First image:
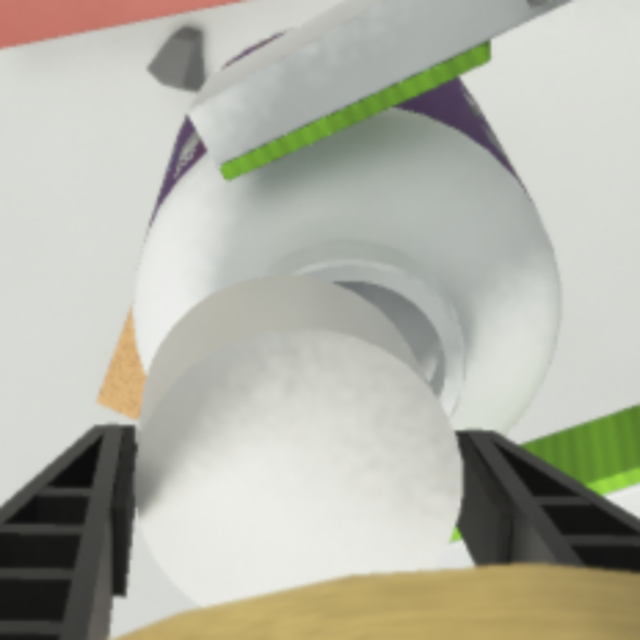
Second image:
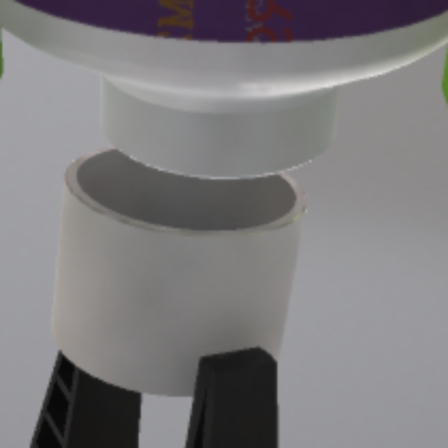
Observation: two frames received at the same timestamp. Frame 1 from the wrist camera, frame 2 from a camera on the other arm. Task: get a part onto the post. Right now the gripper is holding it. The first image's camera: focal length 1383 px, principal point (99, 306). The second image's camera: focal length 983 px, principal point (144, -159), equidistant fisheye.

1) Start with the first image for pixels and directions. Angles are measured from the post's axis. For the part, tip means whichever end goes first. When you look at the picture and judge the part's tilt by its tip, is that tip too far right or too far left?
The tip is too far left.
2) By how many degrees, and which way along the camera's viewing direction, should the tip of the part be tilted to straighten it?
6.6° toward the camera
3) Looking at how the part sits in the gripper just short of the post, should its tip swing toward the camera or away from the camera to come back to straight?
Its tip should swing 6.6° toward the camera.
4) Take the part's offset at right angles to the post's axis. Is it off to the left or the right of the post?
left
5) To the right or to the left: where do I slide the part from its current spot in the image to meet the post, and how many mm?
To the right, 8.8 mm
